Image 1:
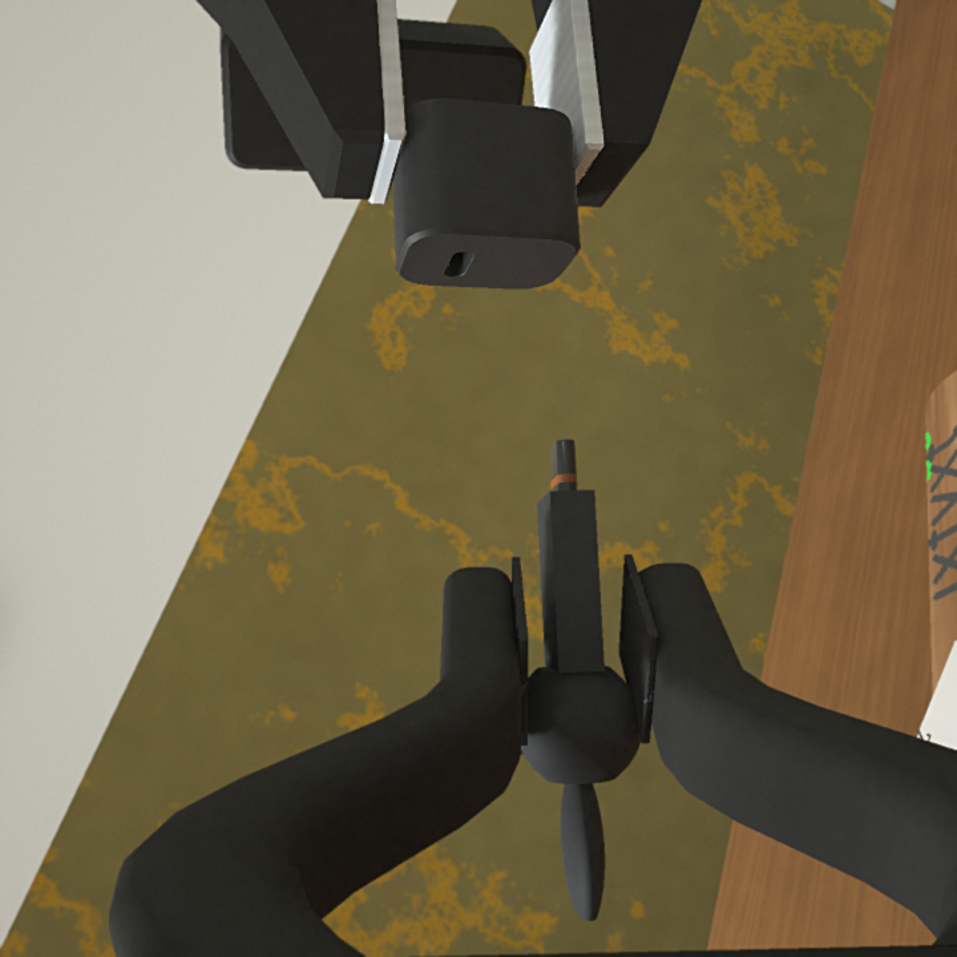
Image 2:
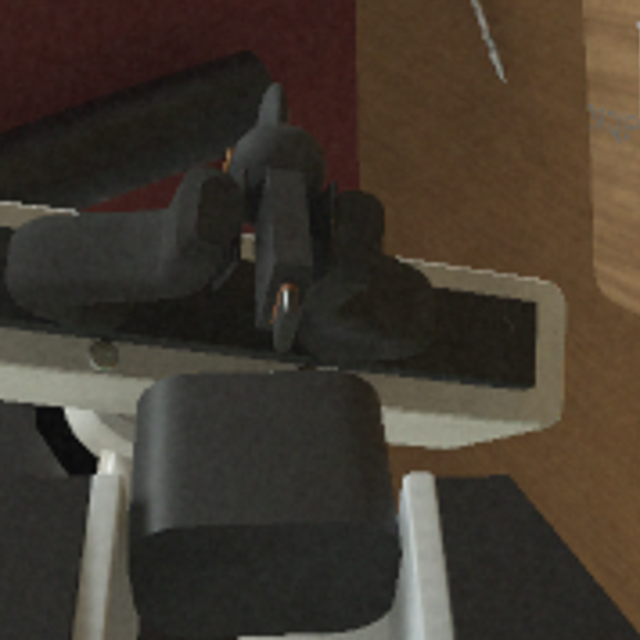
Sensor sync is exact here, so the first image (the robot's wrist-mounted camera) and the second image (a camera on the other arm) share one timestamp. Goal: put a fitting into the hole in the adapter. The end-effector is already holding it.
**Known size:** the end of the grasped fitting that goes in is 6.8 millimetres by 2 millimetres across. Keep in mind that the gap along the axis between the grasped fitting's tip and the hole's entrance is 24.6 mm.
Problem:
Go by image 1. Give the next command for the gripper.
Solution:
Tilt the fitting's back end 3° toward the camera, pivoting on its leading end. Turn it 10° clockwise, as seen from its back end. Move the fitting 1.02 cm left and 0.97 cm away from the camera. Then guide it straight in.
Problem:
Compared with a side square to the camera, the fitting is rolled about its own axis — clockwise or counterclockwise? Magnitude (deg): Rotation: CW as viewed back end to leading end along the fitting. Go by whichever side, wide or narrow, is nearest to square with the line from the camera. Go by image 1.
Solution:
clockwise, 9°
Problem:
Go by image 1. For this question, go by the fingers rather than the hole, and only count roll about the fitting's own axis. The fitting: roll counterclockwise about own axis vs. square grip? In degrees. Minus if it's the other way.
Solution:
-3
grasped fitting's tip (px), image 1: (561, 444)
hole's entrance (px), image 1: (459, 264)
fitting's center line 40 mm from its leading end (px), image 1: (582, 848)
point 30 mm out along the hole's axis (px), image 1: (471, 514)
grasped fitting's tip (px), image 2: (286, 332)
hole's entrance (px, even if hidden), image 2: (221, 426)
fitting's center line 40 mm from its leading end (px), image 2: (272, 124)
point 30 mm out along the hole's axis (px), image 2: (219, 217)
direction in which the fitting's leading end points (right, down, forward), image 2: [0.03, 0.71, -0.70]
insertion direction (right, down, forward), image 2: [0.03, 0.68, -0.73]
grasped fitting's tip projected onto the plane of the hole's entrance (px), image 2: (299, 509)
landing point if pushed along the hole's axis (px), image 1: (546, 222)
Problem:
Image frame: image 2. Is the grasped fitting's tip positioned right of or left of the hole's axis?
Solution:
right
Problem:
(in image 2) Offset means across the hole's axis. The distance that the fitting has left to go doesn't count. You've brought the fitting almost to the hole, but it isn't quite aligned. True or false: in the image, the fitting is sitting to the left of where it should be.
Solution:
False
